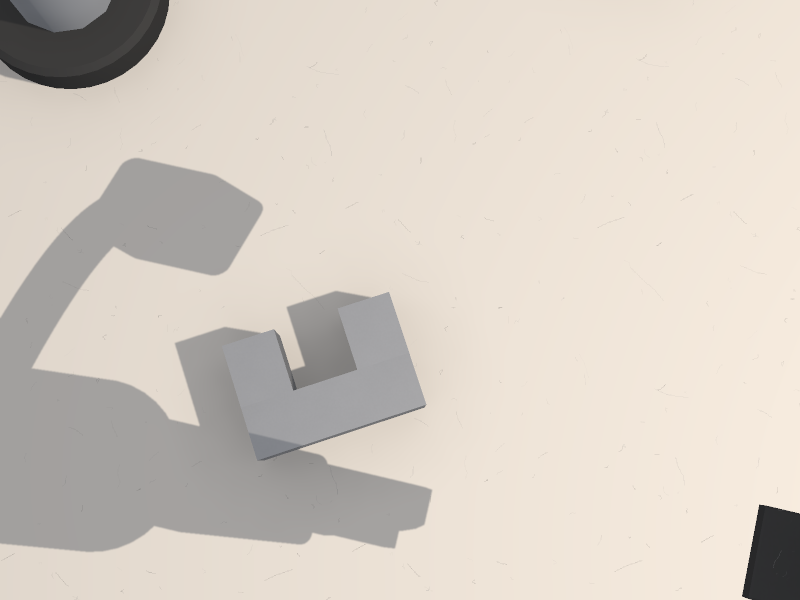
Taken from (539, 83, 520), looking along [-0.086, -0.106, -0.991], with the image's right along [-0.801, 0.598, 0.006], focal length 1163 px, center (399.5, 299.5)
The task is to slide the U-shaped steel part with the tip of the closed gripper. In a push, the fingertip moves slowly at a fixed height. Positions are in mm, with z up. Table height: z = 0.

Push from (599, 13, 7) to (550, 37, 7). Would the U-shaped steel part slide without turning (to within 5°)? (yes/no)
yes

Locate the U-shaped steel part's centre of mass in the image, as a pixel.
(327, 384)
